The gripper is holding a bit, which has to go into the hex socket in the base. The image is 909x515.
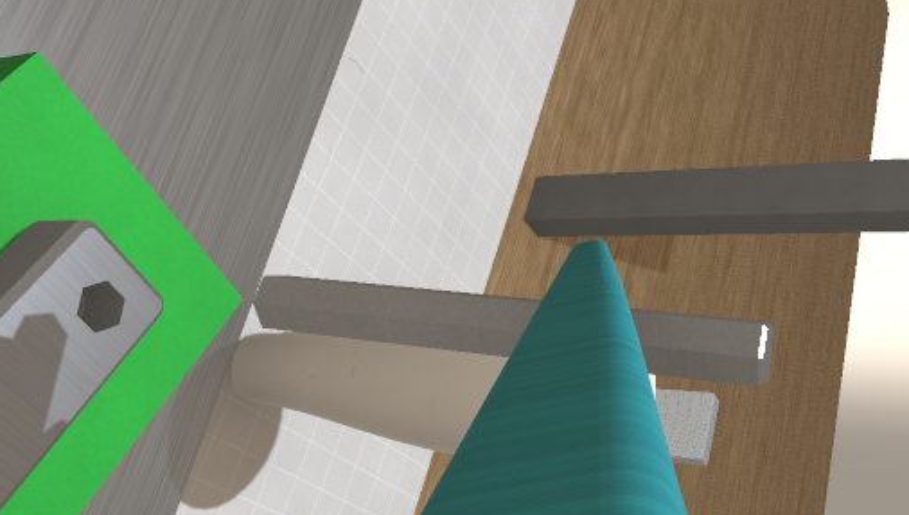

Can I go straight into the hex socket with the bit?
No. Swing the bit's back end 3.7° up in the image and 8.3° towards the camera, pivoting on its tip. Roll it 14.2° counterclockwise, as seen from its back end. Move the bit 1.9 mm down in the image and 2.1 mm away from the camera. Then push it straight in.
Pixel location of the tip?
(269, 300)
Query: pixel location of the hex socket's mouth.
(101, 306)
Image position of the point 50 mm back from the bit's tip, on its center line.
(558, 331)
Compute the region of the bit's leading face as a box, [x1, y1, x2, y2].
[253, 278, 285, 323]
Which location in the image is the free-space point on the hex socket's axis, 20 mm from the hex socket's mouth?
(174, 309)
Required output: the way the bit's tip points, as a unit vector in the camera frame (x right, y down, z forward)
[-0.94, -0.09, 0.33]
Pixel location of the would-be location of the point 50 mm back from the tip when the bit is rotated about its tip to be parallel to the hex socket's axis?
(537, 308)
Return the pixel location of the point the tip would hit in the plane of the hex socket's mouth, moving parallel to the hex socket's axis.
(91, 295)
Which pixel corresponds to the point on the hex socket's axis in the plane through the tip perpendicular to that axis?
(279, 313)
